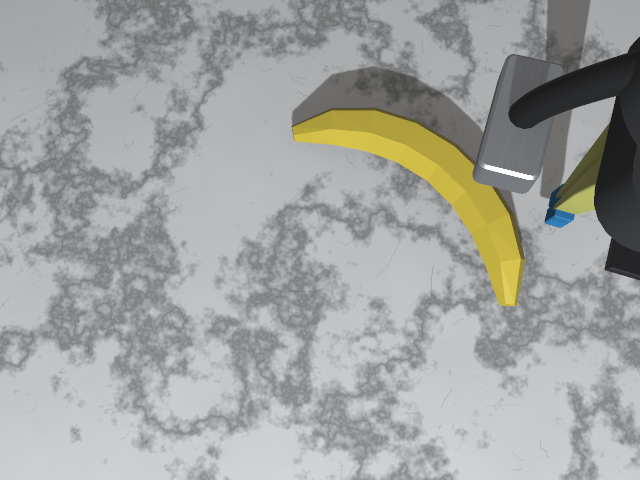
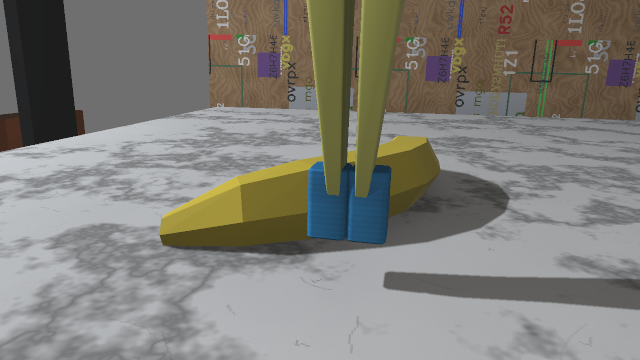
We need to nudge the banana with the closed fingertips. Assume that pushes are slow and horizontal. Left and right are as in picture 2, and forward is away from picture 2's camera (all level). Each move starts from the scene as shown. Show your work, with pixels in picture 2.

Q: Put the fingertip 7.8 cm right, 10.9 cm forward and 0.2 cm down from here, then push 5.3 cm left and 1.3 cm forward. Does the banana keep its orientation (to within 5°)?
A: Center of mass: (370, 176)
Path: (483, 166) to (379, 159)
Looking along the push, its line passes 4.7 cm right of the center of mass.
Pushing on the right turns it counterclockwise.
Answer: No

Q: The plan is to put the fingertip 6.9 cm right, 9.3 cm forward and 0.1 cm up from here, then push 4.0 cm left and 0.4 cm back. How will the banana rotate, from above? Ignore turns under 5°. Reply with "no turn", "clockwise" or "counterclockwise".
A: Center of mass: (370, 176)
Path: (478, 167) to (396, 167)
Looking along the push, its line passes 1.2 cm right of the center of mass.
Pushing on the right turns it counterclockwise.
Answer: counterclockwise

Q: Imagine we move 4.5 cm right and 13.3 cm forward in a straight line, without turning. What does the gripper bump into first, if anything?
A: Path of the gripper's tip: (348, 234) to (411, 153)
Height above the table: 1.4 cm to 1.4 cm
After 2.4 cm, a finger hits the banana at (338, 201).
Answer: The banana

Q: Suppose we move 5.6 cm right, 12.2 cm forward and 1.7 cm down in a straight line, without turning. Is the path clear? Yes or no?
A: Path of the gripper's tip: (348, 234) to (433, 187)
Height above the table: 1.4 cm to -0.3 cm
After 2.7 cm, a finger hits the banana at (349, 204).
Answer: No
